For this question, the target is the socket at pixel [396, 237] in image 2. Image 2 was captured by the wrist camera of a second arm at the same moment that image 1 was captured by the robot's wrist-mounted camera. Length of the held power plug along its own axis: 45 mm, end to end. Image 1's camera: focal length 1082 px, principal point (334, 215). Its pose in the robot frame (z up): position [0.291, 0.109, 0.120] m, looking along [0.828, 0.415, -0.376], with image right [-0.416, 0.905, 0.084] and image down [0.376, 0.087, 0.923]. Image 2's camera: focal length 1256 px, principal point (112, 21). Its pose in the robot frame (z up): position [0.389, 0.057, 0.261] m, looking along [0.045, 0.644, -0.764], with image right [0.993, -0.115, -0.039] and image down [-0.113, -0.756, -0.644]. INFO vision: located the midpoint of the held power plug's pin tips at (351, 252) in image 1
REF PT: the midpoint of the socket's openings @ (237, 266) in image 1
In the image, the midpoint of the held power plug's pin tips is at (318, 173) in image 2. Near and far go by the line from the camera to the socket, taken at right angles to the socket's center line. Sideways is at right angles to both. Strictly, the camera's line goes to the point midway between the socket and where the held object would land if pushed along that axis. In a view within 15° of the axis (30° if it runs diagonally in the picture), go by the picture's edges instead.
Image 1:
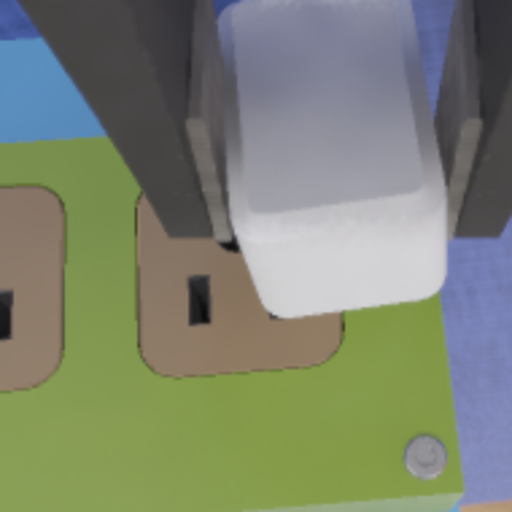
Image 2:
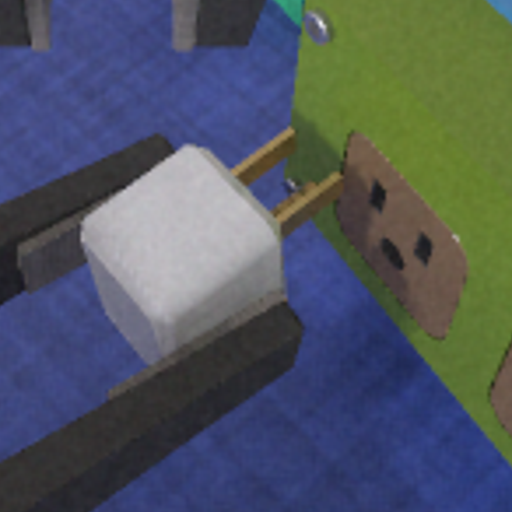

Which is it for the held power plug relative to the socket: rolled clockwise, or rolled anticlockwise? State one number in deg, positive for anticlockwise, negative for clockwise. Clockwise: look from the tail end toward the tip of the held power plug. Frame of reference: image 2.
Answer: 2
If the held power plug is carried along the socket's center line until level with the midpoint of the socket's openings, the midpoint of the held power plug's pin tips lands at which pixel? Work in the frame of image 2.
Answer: (334, 164)
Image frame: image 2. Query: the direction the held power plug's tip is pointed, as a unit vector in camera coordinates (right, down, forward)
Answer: [0.80, -0.53, 0.27]
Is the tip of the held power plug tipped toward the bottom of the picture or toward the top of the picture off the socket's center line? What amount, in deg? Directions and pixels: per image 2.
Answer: up, 7 deg
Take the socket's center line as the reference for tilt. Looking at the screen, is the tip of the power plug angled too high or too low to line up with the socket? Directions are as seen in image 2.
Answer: Too high
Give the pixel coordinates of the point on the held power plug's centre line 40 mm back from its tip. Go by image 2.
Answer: (150, 299)
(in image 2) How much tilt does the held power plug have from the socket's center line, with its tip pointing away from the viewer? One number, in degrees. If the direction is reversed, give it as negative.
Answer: -3
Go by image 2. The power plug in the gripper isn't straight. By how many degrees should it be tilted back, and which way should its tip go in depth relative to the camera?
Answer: 3°, tip away from the camera
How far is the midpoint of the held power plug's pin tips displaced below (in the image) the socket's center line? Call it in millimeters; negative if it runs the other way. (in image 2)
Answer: -17.0
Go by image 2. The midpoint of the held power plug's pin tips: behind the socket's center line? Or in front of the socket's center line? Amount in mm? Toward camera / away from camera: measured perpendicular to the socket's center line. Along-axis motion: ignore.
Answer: behind, 7.0 mm
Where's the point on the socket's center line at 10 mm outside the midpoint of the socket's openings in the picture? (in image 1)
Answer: (233, 245)
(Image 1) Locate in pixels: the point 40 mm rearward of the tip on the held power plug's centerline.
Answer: (326, 115)
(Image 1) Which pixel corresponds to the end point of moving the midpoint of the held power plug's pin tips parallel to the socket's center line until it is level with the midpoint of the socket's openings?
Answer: (350, 260)
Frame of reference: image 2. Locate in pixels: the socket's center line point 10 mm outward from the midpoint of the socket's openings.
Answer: (352, 263)
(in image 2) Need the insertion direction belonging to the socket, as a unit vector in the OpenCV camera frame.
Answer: [0.86, -0.41, 0.30]
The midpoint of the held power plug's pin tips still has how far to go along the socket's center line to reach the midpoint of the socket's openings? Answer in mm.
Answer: 3.8 mm
